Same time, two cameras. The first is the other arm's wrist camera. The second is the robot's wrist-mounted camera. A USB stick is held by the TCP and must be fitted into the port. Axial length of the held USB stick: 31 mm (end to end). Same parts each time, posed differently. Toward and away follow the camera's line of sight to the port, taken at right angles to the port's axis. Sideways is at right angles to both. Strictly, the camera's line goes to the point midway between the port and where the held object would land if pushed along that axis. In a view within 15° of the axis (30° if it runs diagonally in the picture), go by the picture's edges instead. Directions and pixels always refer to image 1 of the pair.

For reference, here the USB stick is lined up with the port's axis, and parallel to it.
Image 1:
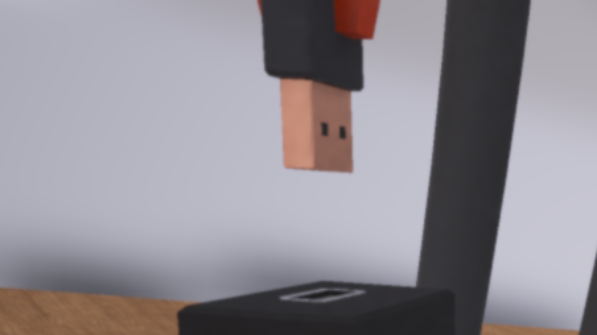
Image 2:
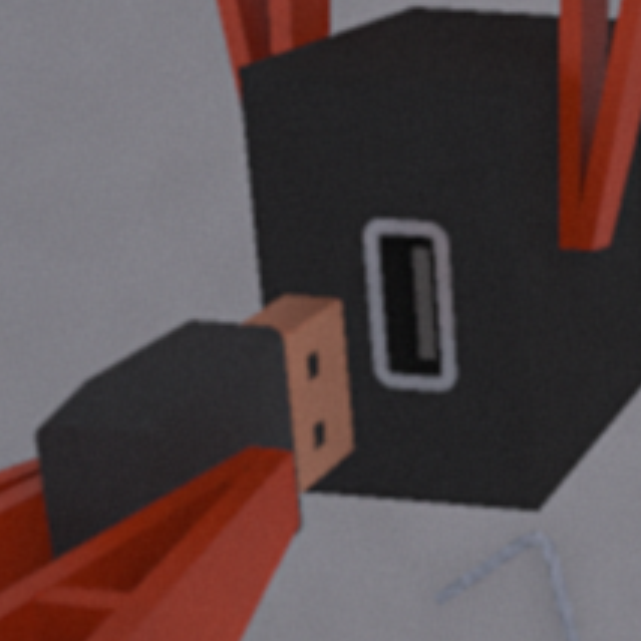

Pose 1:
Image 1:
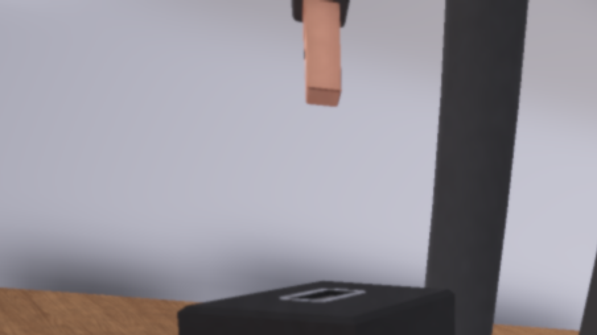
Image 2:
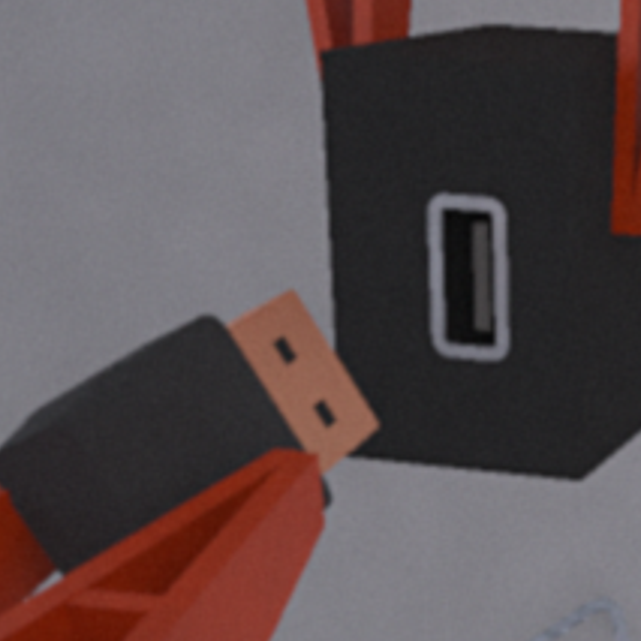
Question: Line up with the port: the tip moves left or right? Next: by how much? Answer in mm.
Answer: left, 0.7 mm
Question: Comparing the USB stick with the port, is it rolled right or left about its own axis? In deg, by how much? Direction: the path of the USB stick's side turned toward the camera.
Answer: right, 28.8°
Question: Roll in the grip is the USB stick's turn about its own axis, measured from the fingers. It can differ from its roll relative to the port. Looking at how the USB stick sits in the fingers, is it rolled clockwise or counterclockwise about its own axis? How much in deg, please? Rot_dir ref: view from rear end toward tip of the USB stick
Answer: counterclockwise, 28.9°
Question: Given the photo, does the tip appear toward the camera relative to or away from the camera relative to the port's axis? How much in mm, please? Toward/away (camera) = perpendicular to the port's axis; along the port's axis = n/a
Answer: away, 1.3 mm
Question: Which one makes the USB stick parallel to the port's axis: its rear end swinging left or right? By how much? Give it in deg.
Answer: left, 0.2°
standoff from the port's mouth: 28.3 mm

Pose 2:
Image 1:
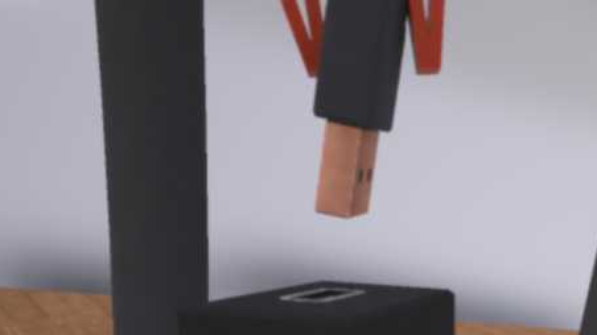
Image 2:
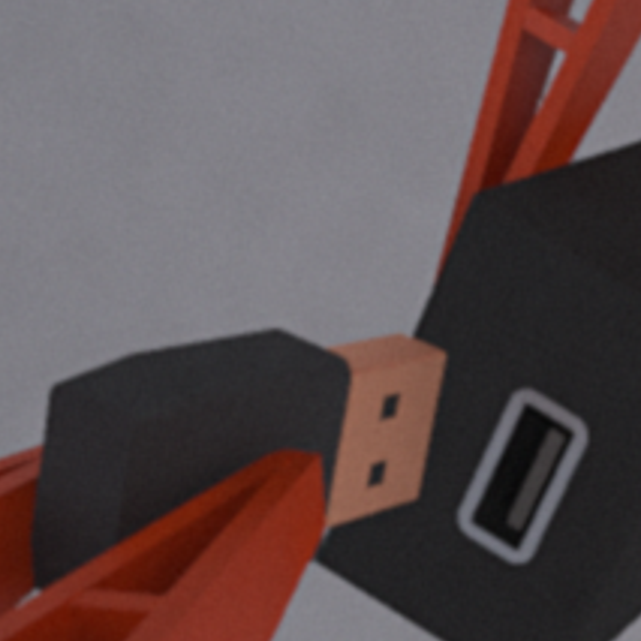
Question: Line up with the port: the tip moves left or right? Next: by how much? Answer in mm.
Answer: left, 2.7 mm
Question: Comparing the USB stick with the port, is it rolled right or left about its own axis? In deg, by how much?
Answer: right, 13.1°
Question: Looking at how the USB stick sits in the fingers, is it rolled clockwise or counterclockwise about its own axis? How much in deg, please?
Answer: clockwise, 13.7°
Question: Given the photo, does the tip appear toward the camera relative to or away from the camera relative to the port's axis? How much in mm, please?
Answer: toward, 8.4 mm
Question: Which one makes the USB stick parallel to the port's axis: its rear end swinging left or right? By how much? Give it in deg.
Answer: left, 8.8°
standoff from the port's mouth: 12.5 mm
